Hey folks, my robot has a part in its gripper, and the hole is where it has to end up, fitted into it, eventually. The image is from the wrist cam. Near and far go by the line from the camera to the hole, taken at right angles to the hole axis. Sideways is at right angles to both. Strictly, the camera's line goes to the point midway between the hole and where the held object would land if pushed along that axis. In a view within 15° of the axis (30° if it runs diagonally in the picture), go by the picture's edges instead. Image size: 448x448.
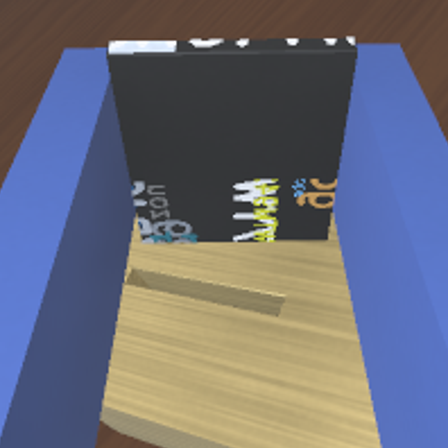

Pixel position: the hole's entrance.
[199, 289]
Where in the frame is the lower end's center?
[234, 236]
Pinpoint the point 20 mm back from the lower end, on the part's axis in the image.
[233, 131]
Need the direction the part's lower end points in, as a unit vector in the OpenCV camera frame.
[0.01, 0.63, 0.77]
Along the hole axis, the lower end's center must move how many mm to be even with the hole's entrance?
4.3 mm
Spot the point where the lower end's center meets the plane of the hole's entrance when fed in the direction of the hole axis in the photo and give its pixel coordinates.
[246, 253]
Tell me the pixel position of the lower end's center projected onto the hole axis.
[186, 272]
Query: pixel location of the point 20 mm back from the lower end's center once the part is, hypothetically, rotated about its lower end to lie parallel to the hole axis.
[169, 137]
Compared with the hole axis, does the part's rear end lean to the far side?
No
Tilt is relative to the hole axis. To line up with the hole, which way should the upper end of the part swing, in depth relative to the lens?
Away from the lens
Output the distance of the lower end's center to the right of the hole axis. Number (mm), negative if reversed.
7.9
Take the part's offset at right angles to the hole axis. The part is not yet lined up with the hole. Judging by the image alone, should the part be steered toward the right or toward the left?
Toward the left
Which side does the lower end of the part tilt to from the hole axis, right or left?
Left
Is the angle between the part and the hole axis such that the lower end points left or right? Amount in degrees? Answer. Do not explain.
17° left
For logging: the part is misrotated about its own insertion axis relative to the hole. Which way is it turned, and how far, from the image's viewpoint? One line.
counterclockwise 24 degrees
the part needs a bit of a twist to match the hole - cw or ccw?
cw
